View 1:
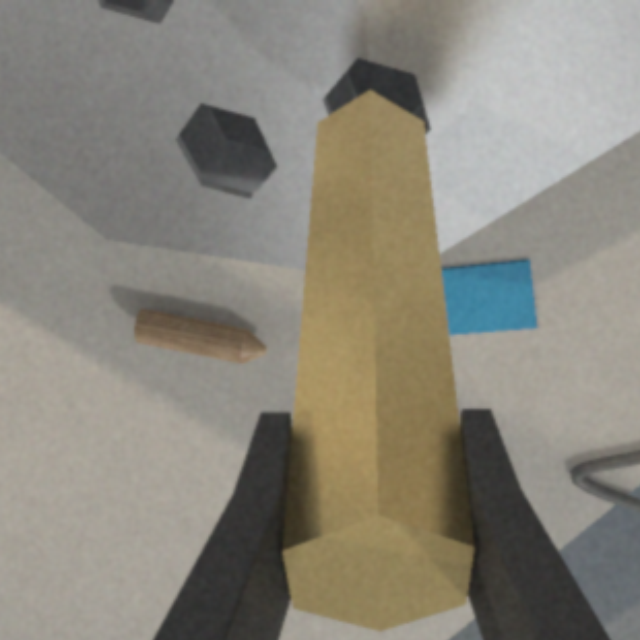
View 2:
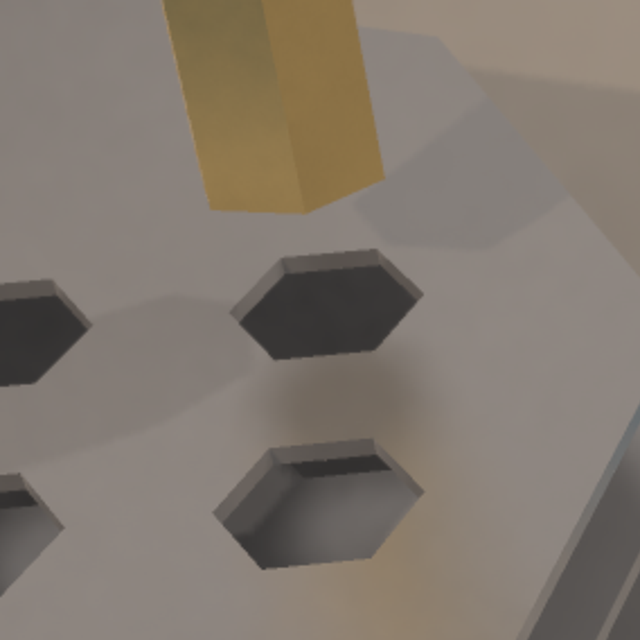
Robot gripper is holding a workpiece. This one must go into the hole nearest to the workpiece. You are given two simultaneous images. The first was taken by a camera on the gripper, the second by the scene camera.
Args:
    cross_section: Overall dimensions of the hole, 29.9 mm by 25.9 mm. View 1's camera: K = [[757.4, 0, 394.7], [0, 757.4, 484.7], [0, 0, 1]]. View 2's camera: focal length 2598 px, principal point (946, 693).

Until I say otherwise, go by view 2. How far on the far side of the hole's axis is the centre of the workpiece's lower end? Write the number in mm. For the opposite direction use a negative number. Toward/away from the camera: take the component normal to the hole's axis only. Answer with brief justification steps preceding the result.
View 2: tip at (291, 175), hole at (326, 303)
View 1: tip at (371, 152), hole at (377, 114)
Let g be the gap along the axis, d the offset away from view 2's camera, and s the offset to the right in view 2
s ≈ -0.8 mm
In view 2 it looks 19.2 mm out along the axis: 0.81 g + 0.59 d = 19.2
In view 1 it looks 8.4 mm out along the axis: 0.49 g - 0.62 d + 0.61 s = 8.4
Solving: g = 21.7 mm, d = 2.8 mm
Answer: 2.8
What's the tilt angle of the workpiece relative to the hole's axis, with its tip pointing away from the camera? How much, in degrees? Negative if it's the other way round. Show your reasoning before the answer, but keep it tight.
If it were straight, the workpiece would be seen about 57° from end-on
It's seen about 67° from end-on
Its tail end leans 67 - 57 = 10° farther from the camera, so its tip points closer to the camera
Answer: -10
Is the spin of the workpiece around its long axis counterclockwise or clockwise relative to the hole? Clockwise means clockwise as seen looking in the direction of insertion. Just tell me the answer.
clockwise
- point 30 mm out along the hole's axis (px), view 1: (357, 177)
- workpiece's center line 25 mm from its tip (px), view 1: (372, 205)
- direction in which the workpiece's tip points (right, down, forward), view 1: [-0.03, -0.76, 0.64]
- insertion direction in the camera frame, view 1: [0.14, -0.80, 0.59]
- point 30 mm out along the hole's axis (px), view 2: (289, 137)
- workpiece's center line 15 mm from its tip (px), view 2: (272, 79)
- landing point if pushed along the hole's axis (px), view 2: (319, 293)
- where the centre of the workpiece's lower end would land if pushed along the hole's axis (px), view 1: (384, 107)
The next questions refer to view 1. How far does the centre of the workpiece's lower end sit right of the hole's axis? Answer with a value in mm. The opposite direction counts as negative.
1.4
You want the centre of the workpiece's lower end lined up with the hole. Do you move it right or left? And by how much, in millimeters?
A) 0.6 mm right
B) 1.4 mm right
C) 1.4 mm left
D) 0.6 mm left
C
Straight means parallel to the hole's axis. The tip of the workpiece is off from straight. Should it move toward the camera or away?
toward
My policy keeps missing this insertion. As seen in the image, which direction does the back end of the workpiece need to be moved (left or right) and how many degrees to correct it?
Left, 8 degrees
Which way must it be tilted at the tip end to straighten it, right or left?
right
